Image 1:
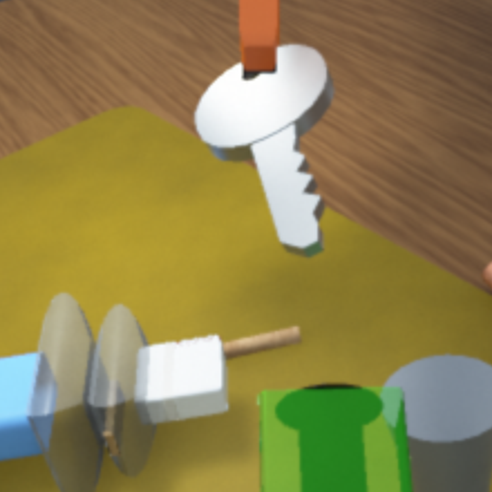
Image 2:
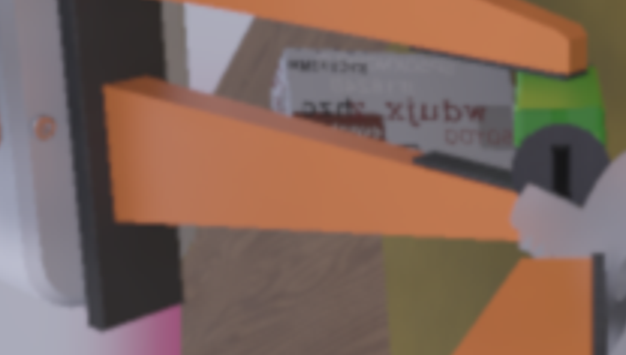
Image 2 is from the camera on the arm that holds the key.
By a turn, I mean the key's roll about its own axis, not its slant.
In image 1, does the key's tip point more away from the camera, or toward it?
Toward

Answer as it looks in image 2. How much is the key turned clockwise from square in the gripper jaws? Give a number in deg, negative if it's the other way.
21

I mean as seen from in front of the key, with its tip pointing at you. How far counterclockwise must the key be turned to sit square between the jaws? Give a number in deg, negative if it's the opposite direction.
-21
